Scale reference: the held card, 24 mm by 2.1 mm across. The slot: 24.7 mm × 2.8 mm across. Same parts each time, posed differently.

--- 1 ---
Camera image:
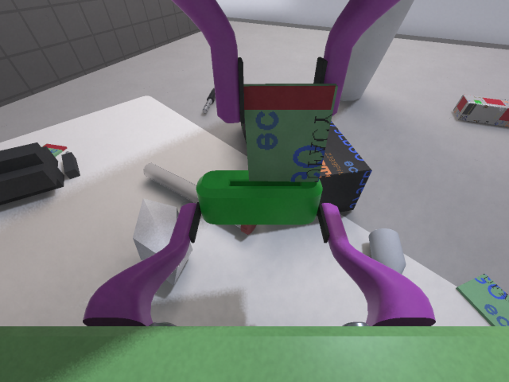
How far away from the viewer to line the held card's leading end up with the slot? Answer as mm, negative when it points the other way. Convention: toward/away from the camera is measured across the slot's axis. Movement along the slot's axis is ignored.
-1.5

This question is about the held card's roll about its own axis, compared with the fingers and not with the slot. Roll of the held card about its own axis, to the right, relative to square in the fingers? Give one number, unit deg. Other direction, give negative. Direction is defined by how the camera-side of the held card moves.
-10

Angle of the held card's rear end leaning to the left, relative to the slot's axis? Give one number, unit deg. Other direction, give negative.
1

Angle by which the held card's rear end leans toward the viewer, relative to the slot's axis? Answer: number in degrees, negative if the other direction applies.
2

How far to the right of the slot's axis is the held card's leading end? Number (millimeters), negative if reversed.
6.3

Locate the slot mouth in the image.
(265, 182)

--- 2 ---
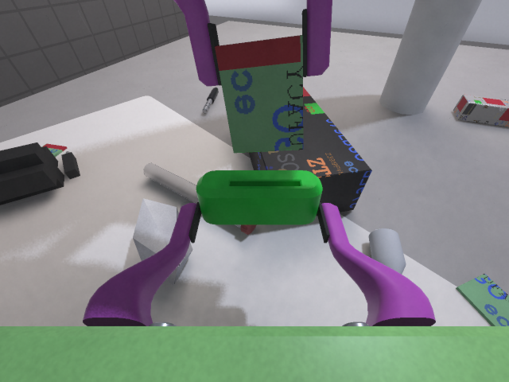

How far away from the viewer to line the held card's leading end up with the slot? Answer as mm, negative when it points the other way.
-6.9

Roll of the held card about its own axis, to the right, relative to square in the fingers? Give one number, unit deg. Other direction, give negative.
0

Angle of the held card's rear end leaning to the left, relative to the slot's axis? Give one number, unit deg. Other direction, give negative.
6

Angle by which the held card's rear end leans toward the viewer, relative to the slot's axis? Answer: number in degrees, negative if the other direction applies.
-9

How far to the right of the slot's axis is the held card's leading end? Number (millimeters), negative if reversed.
0.7

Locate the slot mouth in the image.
(265, 182)

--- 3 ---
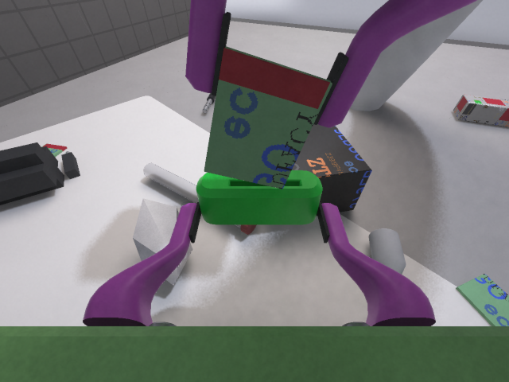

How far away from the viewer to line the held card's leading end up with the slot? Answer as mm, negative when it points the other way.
7.8

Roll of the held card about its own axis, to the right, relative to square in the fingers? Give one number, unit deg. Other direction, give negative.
0

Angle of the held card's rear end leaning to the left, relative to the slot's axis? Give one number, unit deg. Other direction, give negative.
-16

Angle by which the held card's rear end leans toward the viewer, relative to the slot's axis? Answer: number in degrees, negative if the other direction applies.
0

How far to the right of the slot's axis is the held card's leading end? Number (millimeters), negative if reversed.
-6.6

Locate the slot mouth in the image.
(265, 182)

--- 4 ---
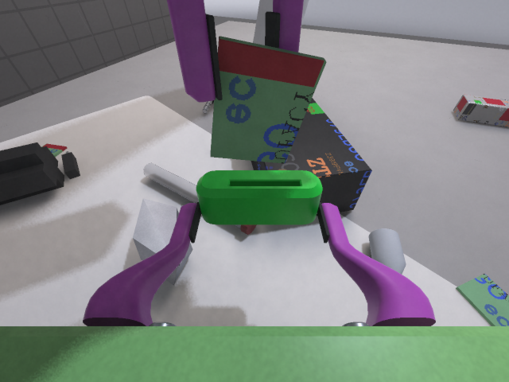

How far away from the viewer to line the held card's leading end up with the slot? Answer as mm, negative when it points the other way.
0.2

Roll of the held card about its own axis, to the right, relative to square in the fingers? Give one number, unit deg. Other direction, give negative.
-21

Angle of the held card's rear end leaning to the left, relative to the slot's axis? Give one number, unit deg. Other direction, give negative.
-12

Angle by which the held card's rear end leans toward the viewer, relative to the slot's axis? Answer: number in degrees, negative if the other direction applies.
8

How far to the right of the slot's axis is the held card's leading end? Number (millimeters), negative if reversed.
-5.4

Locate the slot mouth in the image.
(265, 182)

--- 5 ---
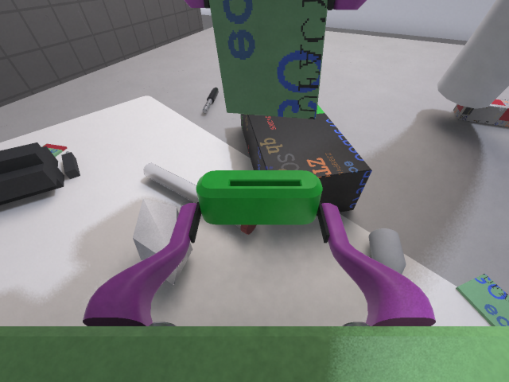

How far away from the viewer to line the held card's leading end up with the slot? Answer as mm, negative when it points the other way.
3.1

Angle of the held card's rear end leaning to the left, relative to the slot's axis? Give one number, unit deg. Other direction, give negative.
4

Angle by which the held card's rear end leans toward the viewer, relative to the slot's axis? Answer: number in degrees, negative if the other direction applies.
0

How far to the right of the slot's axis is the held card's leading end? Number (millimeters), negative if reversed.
0.9

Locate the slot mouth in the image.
(265, 182)

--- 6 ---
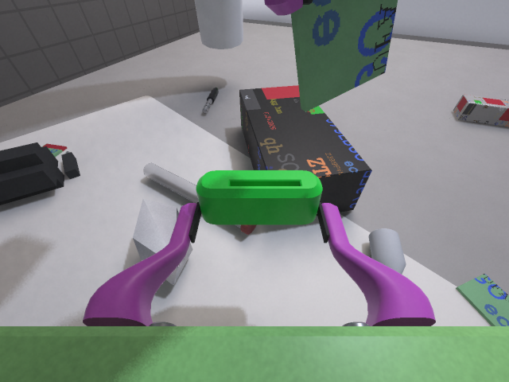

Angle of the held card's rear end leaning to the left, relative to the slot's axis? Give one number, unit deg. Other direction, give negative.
12

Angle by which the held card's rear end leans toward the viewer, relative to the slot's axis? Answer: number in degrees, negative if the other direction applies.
11

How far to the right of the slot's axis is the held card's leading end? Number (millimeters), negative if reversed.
19.4

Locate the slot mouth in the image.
(265, 182)
